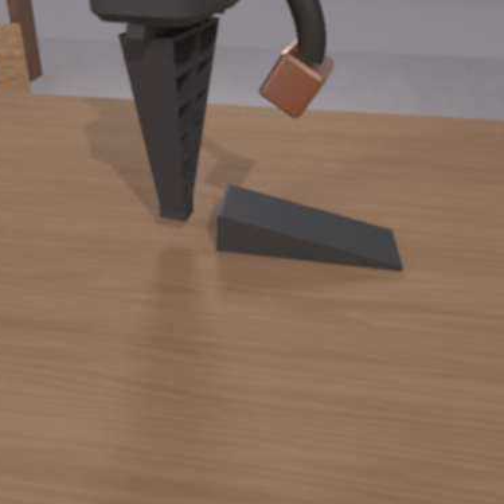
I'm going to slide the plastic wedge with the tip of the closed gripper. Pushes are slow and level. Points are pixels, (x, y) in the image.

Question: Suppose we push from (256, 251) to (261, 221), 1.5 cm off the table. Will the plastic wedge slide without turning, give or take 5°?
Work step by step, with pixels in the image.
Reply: In the image, it goes mostly up.
The center of mass is at (285, 228). Projected to the push's height, it's at (286, 219).
The push's line passes left of the center of mass.
Pushing up, left of the center of mass, turns it clockwise.
Answer: No
